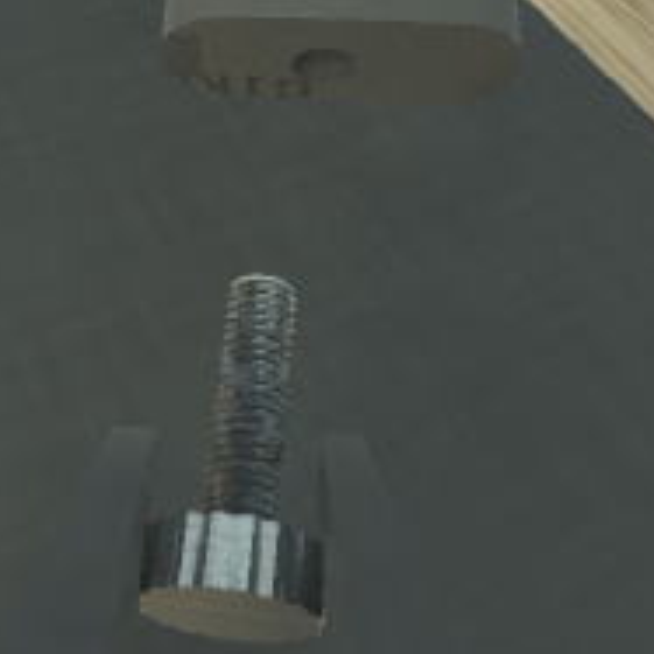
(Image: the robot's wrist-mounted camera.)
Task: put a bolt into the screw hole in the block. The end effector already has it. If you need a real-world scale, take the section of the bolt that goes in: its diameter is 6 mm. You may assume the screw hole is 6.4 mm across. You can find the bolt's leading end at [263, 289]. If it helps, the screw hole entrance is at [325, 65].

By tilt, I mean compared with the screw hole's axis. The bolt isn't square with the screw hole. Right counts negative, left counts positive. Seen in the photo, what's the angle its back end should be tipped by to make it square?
-4.5°

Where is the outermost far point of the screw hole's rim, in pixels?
[324, 82]

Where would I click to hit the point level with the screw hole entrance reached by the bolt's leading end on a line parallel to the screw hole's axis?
[267, 100]

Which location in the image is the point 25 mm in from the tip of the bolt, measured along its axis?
[228, 612]

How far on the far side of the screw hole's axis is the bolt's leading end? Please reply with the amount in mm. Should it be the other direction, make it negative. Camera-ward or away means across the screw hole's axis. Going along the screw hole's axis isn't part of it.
7

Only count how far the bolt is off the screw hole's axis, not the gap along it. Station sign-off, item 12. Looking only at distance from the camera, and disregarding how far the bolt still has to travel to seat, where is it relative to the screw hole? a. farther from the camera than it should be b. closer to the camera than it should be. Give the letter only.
a

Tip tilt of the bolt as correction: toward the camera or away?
As correction, the tip should be tilted 6.0° toward the camera.

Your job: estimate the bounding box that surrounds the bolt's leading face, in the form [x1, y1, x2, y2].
[231, 274, 295, 304]

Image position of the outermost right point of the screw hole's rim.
[359, 66]
